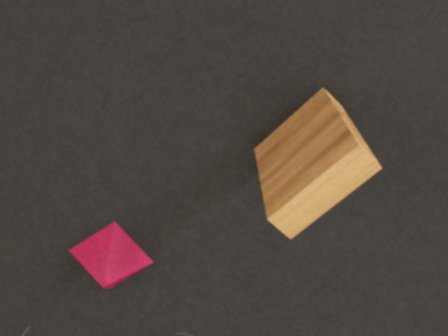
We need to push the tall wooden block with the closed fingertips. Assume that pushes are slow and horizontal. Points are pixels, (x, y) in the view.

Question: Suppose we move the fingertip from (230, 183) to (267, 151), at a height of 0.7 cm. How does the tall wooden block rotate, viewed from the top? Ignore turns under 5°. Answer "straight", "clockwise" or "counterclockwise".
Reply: straight
